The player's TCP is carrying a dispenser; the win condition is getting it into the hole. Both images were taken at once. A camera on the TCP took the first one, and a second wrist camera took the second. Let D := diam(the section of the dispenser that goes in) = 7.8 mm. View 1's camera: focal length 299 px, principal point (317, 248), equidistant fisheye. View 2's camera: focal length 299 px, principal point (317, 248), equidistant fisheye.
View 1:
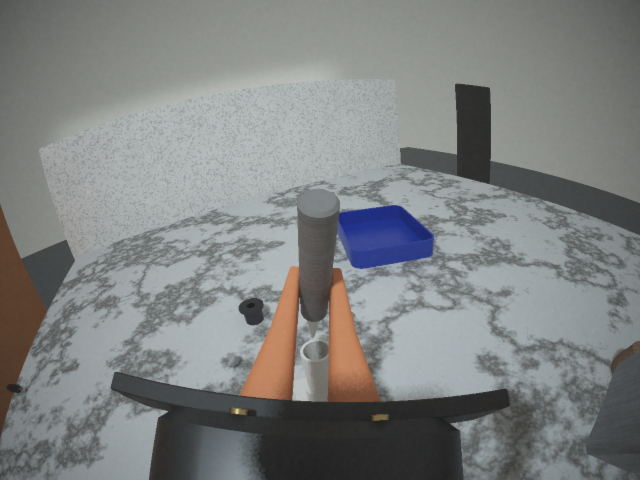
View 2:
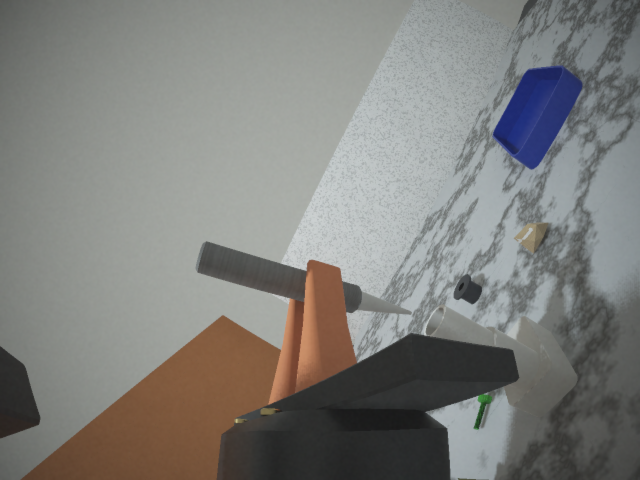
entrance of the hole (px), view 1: (316, 350)
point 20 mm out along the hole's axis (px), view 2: (395, 300)
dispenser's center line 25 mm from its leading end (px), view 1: (313, 313)
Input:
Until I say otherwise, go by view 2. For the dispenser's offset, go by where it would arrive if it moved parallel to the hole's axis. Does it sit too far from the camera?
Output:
No.
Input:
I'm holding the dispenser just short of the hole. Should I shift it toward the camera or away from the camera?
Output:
I should shift it away from the camera.
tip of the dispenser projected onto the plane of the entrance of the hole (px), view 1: (315, 353)
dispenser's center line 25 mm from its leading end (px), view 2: (360, 300)
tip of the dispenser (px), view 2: (410, 313)
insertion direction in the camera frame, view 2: [0.87, 0.47, -0.10]
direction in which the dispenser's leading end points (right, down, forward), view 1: [-0.03, 0.64, 0.77]
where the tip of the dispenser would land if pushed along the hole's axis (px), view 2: (433, 325)
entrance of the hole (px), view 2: (434, 321)
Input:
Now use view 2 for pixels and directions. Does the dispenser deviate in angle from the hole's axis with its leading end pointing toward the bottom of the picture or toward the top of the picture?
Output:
up
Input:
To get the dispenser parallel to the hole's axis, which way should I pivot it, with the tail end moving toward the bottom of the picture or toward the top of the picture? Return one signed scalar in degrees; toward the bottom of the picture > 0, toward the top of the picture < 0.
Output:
-11
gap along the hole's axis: 12 mm
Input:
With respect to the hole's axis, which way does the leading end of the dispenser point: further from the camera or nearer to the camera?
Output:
further
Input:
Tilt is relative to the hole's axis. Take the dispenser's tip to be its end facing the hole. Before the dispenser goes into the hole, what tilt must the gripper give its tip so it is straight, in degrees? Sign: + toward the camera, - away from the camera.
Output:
+23°
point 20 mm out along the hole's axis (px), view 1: (310, 321)
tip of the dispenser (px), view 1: (312, 336)
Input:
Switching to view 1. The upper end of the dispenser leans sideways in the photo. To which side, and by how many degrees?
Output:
Right, 5°
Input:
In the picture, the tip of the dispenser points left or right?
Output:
left
